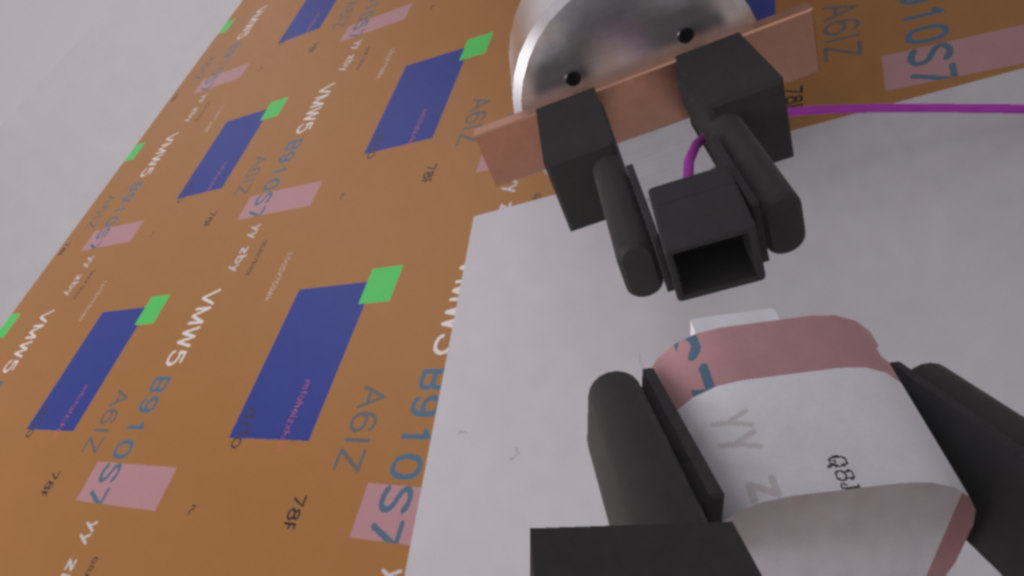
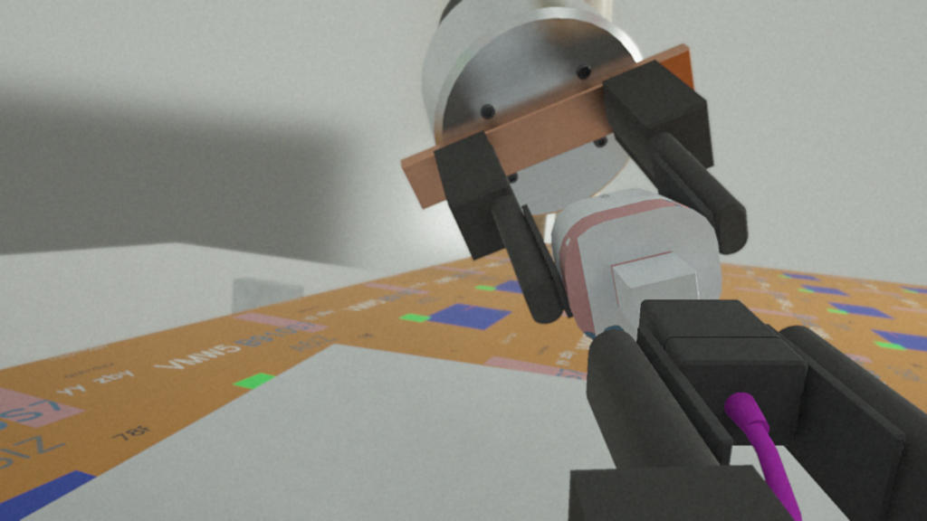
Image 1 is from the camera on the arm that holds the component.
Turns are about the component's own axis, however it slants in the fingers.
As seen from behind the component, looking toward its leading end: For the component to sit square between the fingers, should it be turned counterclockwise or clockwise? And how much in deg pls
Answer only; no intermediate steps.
clockwise, 8°
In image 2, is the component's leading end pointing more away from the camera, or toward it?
toward
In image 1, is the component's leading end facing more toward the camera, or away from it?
away
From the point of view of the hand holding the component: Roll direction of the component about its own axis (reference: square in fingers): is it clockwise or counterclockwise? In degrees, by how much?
counterclockwise, 8°
